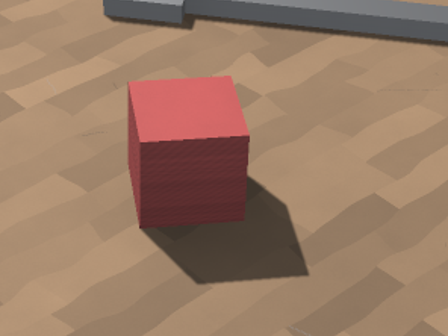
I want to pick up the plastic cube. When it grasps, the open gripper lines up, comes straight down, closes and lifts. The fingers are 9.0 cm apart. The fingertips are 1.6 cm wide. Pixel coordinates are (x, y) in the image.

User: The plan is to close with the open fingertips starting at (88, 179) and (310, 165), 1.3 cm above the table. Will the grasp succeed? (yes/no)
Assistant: yes
